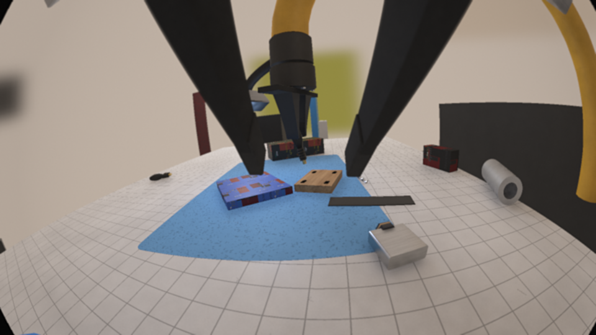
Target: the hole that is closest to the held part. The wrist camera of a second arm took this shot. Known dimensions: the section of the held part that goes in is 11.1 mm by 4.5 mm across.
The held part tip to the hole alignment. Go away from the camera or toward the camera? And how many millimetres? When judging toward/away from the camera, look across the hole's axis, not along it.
Unclear from this view: probably between 17.0 mm toward and 1.0 mm away. I'd look again from closer, or from another side.
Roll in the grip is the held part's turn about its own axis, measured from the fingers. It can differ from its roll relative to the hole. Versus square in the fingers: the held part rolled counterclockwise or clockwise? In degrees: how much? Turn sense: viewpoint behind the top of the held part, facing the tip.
Unclear from this view: somewhere between 24° clockwise and 30° counterclockwise. A closer look or another angle would help.
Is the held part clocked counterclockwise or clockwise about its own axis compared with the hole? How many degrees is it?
Hard to tell from this view: somewhere between 9° counterclockwise and 63° counterclockwise. I'd look again from closer, or from another side.
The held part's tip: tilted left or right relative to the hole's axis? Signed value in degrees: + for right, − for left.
12
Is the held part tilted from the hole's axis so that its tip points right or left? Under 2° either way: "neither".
right
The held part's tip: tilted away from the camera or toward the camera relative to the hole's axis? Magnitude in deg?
Hard to tell from this view: probably between 12° toward and 17° away. A closer look or another angle would help.
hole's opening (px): (303, 181)
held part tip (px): (304, 163)
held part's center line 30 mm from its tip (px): (298, 141)
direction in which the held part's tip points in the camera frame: [0.29, 0.95, 0.12]
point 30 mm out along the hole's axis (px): (301, 158)
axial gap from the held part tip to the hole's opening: 22.1 mm
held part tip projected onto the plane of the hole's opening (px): (306, 180)
